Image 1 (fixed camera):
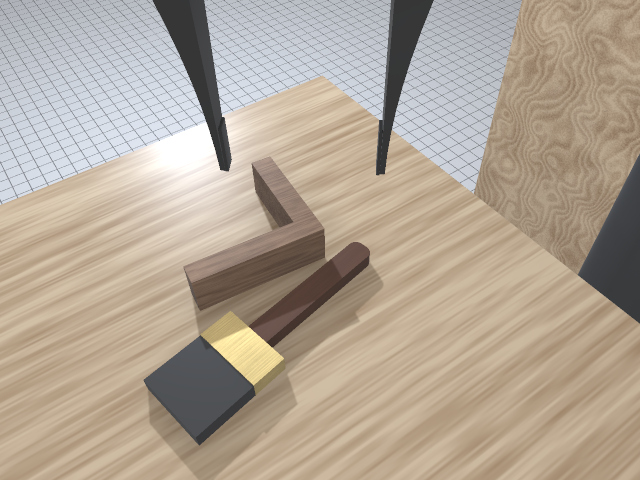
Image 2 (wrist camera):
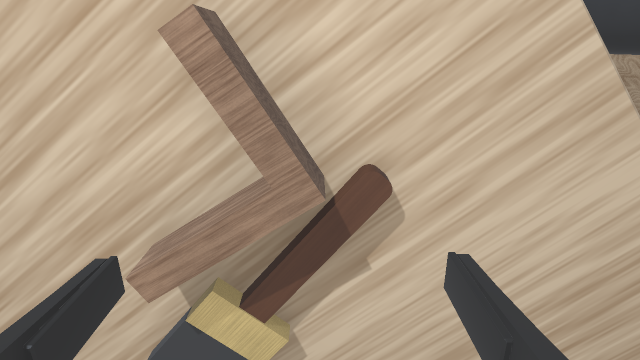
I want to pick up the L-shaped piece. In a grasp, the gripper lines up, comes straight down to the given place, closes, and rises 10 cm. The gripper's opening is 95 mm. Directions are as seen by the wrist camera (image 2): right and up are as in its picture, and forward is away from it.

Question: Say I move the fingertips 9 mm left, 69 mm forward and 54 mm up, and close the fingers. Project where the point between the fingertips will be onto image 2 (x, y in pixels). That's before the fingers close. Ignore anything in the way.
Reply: [279, 123]

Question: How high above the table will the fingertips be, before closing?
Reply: 6 mm

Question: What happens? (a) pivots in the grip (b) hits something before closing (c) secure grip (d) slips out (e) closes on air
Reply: c
